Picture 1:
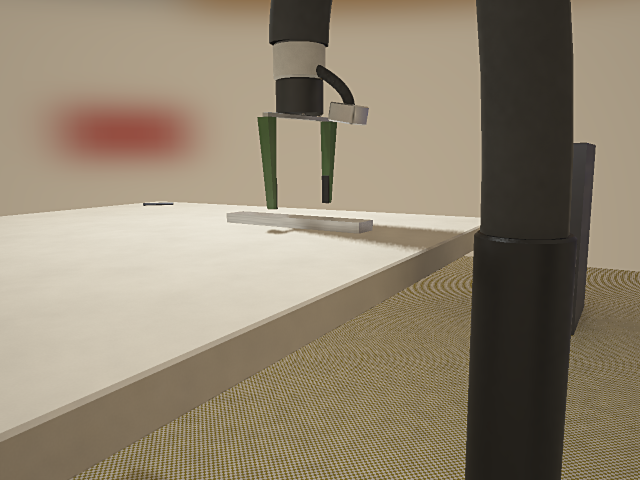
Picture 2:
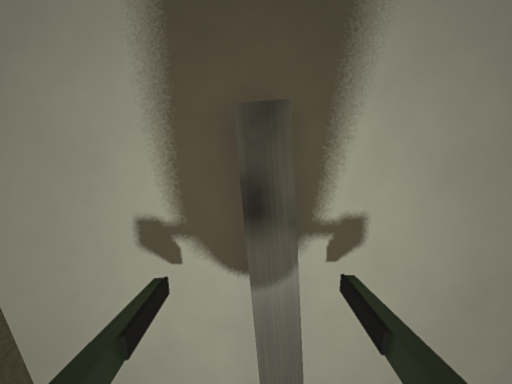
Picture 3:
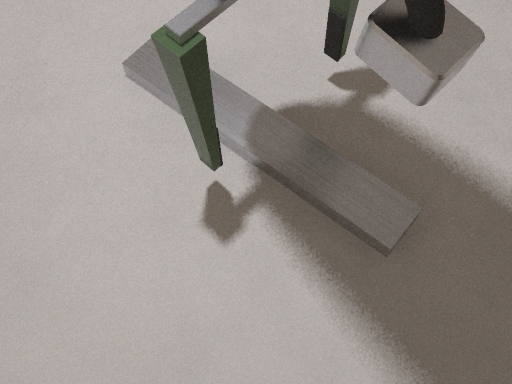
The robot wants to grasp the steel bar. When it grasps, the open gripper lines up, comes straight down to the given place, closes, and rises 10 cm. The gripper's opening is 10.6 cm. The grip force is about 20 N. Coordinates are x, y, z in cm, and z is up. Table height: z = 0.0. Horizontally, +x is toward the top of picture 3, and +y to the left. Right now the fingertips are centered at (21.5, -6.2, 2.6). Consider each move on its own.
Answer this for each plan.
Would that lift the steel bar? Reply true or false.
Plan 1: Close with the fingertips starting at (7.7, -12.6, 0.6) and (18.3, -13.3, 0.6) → false
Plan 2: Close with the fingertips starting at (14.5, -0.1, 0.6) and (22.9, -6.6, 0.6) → true
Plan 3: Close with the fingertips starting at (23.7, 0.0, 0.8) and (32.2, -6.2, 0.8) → false
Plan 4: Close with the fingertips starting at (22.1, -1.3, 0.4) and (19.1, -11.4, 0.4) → false
